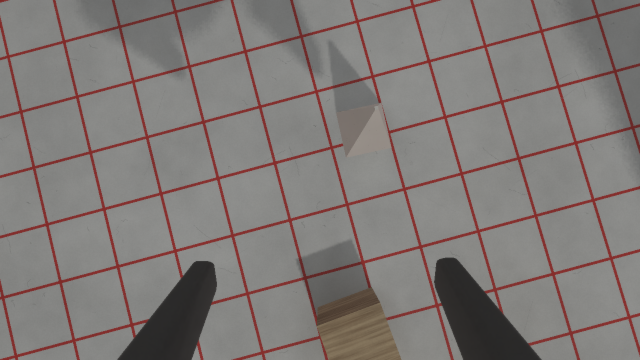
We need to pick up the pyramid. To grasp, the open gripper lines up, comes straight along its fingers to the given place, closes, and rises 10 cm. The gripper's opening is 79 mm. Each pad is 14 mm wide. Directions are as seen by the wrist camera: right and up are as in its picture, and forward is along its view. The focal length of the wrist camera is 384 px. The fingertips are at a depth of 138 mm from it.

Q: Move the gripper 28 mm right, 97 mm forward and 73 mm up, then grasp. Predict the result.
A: It's held firmly, and lifts cleanly.
